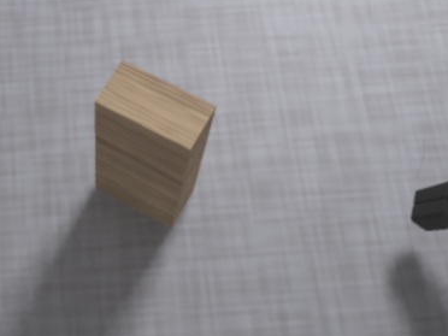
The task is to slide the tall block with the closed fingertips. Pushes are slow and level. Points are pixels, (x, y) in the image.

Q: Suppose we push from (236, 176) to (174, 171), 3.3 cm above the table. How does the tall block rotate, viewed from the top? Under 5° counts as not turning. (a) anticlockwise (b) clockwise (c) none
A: c
